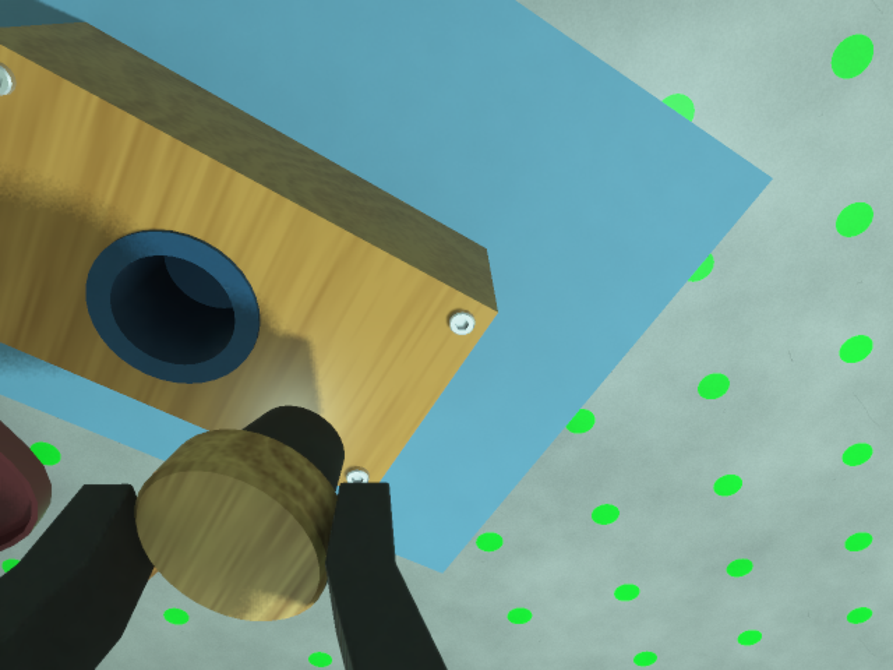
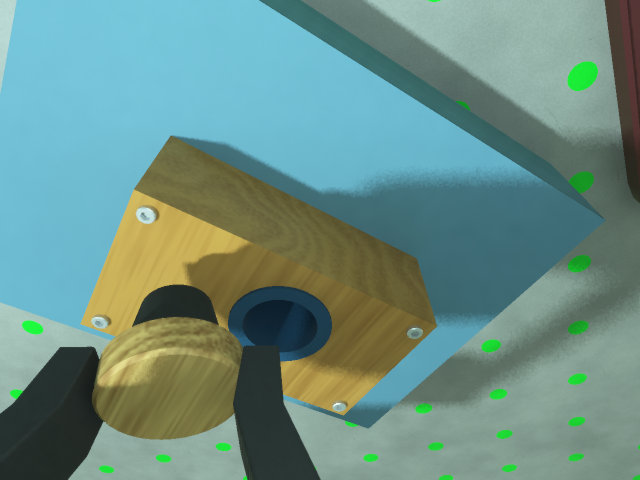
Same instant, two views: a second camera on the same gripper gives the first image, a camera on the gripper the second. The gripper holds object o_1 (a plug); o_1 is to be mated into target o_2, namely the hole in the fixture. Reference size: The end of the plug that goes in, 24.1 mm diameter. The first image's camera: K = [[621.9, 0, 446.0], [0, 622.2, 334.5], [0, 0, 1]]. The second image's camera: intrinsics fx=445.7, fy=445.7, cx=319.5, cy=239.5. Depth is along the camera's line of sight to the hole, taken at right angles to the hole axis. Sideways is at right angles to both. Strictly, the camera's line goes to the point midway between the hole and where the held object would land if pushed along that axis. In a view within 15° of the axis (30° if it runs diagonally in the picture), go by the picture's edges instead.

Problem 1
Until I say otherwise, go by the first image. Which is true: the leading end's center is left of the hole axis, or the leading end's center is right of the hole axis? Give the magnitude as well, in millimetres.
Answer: 34.3 mm right
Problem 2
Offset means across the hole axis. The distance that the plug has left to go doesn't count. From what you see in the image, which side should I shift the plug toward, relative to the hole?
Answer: The left
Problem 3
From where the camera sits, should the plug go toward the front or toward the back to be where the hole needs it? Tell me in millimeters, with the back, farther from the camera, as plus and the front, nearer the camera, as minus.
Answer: -5.5 mm
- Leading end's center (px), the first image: [299, 446]
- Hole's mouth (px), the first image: [173, 312]
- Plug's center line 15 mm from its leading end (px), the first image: [265, 495]
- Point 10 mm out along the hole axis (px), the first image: [153, 335]
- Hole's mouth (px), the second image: [280, 327]
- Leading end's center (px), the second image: [177, 310]
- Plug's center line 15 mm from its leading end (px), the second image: [175, 353]
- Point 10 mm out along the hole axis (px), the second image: [278, 350]
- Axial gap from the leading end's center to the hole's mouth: 14.9 mm
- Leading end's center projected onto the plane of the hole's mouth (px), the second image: [189, 275]
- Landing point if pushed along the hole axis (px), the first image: [313, 403]
